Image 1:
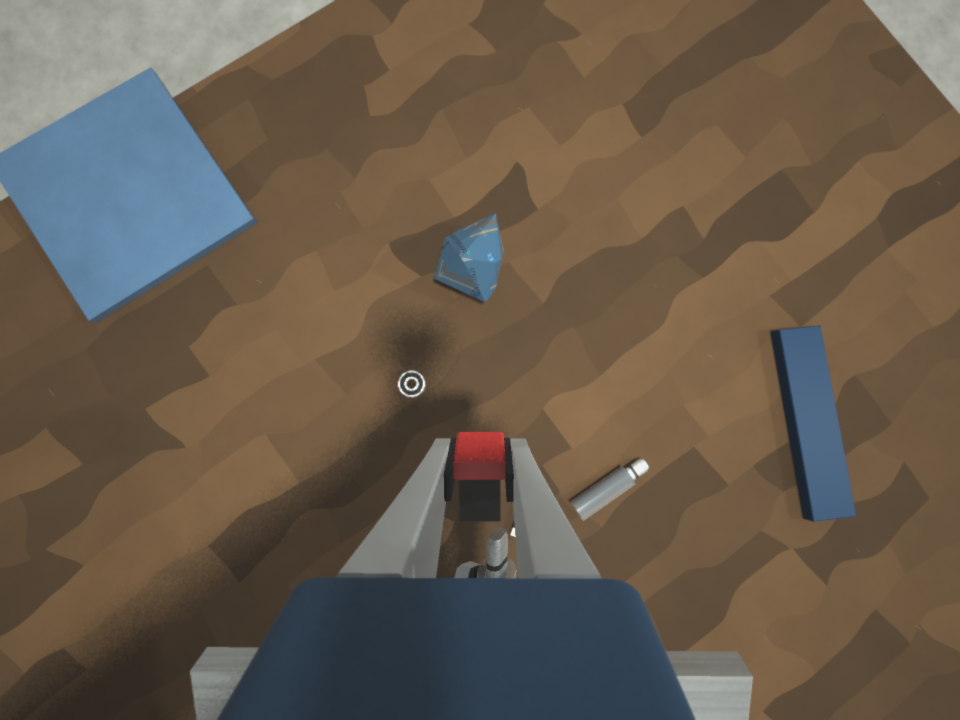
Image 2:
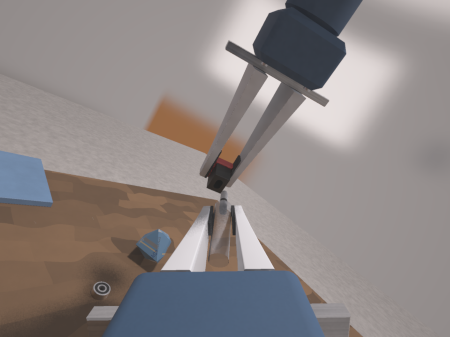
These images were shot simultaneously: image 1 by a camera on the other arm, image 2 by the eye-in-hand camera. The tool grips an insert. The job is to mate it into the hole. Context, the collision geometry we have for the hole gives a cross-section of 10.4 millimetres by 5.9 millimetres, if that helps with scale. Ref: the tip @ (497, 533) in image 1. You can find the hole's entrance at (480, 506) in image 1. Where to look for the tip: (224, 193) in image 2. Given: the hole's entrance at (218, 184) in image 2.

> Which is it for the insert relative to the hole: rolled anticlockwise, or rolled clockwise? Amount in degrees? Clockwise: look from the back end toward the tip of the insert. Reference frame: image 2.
anticlockwise, 29°

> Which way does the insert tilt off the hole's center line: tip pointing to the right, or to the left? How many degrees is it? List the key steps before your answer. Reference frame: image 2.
Tip at (224, 193)
50 mm back along its center line: (219, 246)
If it were straight, that would be at (221, 246)
The difference has a component of 1.5 px to the left
At about 1.52 px/mm, that's 1.5 / 1.52 = 1.0 mm
Its back end leans asin(1.0 / 50) = 1° that way, so its tip points to the right
Final answer: right, 1°

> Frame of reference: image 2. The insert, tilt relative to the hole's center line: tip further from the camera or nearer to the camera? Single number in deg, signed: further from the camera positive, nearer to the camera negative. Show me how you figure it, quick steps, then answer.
Tip at (224, 193)
50 mm back along its center line: (219, 246)
If it were straight, that would be at (221, 246)
The difference has a component of 0.1 px nearer to the camera
At about 0.92 px/mm, that's 0.1 / 0.92 = 0.1 mm
Its back end leans asin(0.1 / 50) = 0° that way
Final answer: 0

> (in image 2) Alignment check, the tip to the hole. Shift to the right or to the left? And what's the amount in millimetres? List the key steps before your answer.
Tip at (224, 193), hole at (218, 184)
Gap along the axis ≈ 10.1 mm
Pushed straight in, it lands at (225, 185)
Its miss has a component of 7.0 px to the right
Scale that way ≈ 1.17 px/mm
Offset = 7.0 / 1.17 = 6.0 mm
Final answer: left, 6.0 mm
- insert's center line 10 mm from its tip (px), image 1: (497, 557)
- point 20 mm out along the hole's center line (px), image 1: (481, 554)
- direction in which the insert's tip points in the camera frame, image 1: [0.01, -0.95, -0.30]
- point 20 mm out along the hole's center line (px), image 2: (216, 201)
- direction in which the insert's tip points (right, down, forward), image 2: [0.06, -0.59, 0.81]
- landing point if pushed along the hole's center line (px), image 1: (497, 508)
